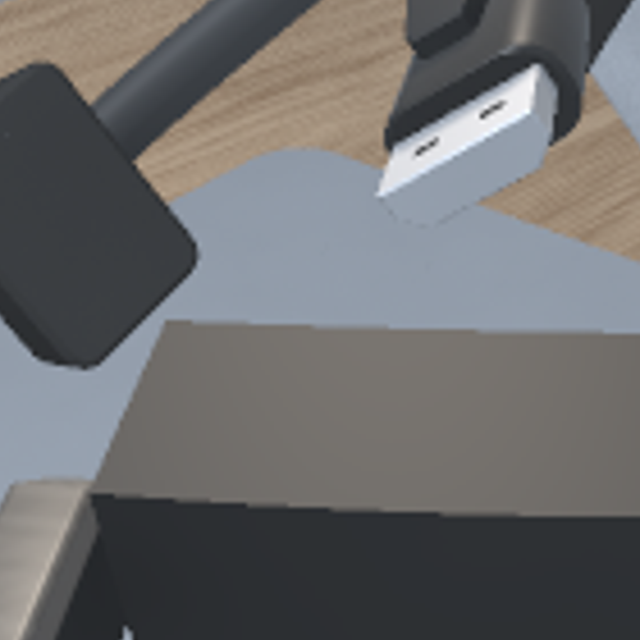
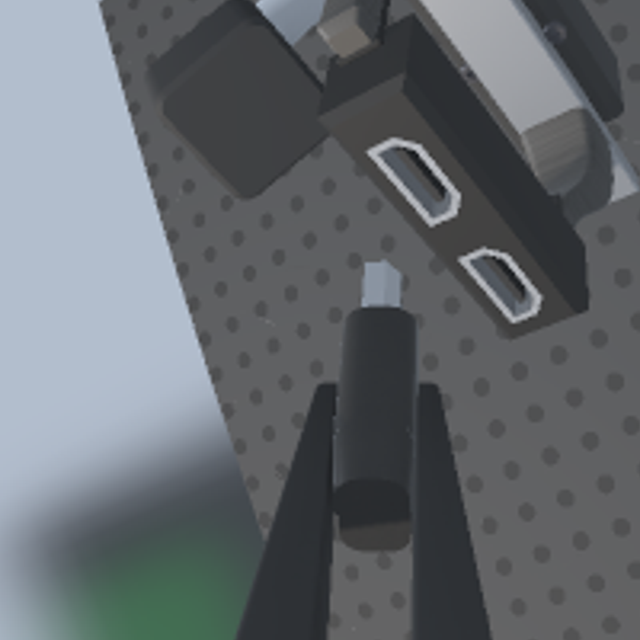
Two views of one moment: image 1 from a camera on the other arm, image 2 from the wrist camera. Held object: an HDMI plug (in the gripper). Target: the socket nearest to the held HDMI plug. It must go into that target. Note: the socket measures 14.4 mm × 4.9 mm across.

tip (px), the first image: (469, 176)
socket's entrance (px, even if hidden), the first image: (432, 404)
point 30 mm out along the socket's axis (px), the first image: (474, 171)
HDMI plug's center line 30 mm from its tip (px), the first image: (503, 31)
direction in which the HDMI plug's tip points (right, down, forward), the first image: [-0.01, 0.43, -0.90]
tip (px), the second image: (385, 299)
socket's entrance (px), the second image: (419, 180)
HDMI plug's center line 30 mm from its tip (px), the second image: (375, 484)
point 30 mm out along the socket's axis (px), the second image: (405, 332)
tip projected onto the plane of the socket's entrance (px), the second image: (397, 193)
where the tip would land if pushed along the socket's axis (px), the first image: (436, 350)
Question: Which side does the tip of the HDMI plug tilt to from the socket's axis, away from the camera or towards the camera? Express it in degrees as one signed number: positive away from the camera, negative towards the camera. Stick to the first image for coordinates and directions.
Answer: -2.2
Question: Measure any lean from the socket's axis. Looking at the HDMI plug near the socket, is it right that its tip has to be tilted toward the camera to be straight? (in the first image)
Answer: No
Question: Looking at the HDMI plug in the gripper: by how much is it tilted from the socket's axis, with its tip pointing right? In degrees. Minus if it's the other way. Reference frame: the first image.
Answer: -1.1
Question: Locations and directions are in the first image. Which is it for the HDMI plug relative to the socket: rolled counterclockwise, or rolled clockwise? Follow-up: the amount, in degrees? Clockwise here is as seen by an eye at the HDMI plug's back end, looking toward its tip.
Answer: clockwise, 32.3°
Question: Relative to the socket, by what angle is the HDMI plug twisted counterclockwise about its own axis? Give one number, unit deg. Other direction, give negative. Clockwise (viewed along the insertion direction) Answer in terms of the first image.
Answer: -32.3
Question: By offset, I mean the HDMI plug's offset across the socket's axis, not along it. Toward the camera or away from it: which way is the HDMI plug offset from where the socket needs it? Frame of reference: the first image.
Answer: Toward
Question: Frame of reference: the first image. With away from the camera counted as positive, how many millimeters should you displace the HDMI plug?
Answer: 4 mm
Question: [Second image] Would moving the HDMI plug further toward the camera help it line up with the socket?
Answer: Yes
